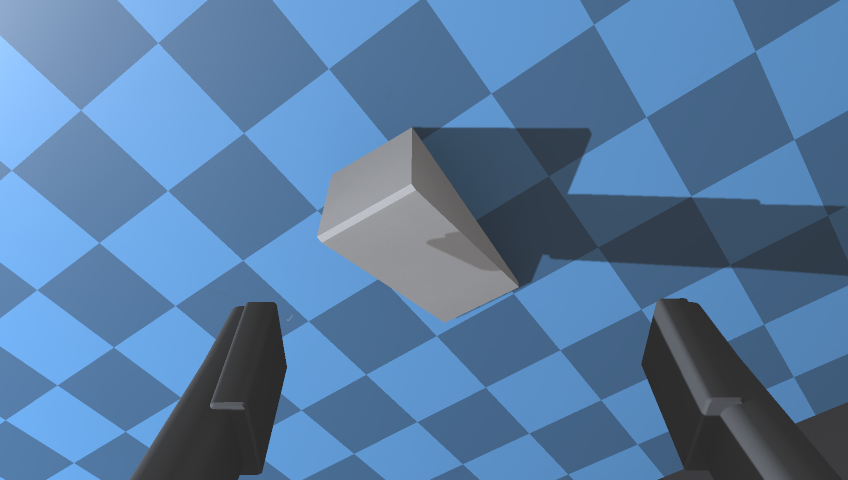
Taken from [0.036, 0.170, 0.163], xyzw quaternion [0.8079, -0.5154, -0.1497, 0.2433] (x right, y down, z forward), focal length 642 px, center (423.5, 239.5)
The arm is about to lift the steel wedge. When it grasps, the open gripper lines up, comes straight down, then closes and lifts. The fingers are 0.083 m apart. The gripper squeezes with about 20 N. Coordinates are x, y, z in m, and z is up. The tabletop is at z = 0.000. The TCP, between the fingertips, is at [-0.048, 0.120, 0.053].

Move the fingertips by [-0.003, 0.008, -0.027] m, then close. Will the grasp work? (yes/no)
no

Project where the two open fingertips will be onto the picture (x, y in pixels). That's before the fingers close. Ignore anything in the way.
[269, 263] and [586, 261]

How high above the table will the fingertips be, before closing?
0.026 m
